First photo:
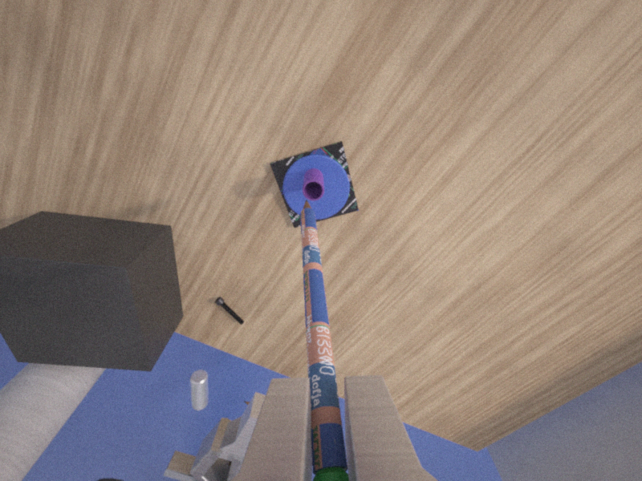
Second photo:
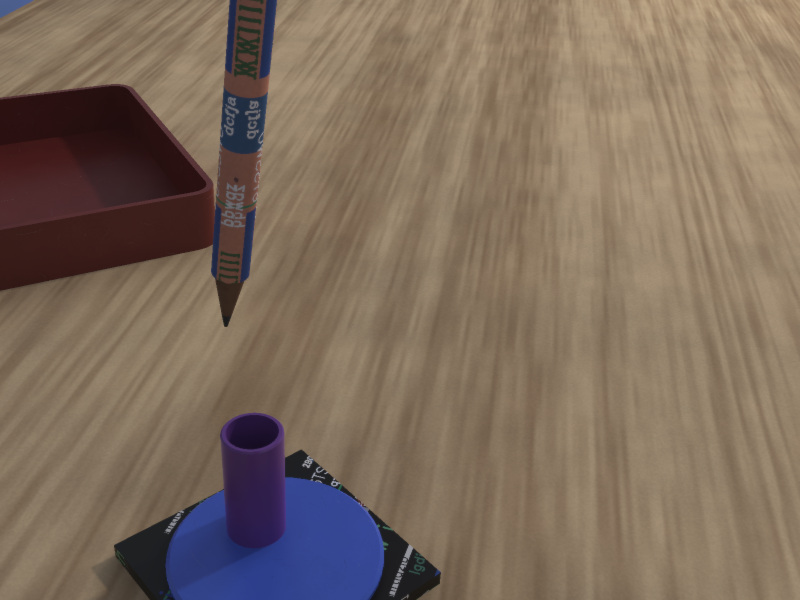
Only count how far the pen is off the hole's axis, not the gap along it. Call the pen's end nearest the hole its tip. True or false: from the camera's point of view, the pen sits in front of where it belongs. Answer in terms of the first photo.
True
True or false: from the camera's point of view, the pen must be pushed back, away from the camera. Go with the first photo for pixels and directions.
True
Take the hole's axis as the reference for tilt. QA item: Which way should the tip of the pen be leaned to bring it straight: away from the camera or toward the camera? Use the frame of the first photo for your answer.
The tip should be leaned 9° away from the camera.
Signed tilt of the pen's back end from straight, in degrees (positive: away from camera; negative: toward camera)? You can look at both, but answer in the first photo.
+9°
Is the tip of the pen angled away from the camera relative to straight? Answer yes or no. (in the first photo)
no
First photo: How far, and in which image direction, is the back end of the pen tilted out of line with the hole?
5° to the right
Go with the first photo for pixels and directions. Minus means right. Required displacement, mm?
-4 mm
